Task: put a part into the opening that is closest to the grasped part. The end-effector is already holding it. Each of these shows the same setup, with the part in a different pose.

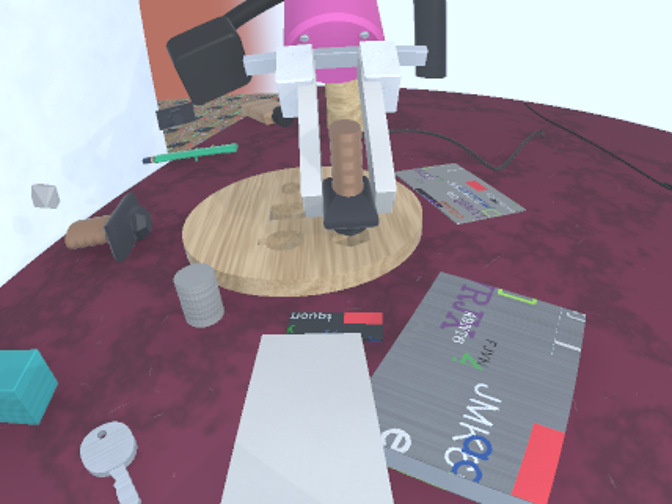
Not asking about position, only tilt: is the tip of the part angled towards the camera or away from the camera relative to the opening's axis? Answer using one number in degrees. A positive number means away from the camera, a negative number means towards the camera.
0
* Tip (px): [349, 229]
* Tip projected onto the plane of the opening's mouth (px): [349, 235]
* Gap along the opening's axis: 3.4 mm

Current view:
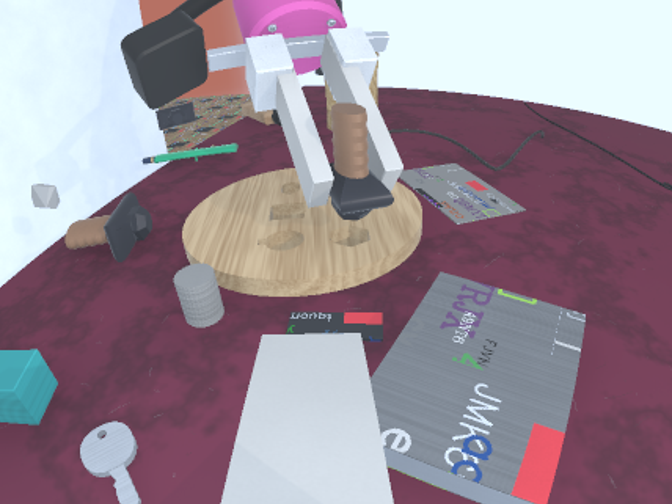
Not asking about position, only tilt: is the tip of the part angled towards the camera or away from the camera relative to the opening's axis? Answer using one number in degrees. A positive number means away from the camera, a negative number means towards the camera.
0
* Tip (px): [352, 214]
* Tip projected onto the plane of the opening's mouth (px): [353, 235]
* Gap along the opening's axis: 11.8 mm
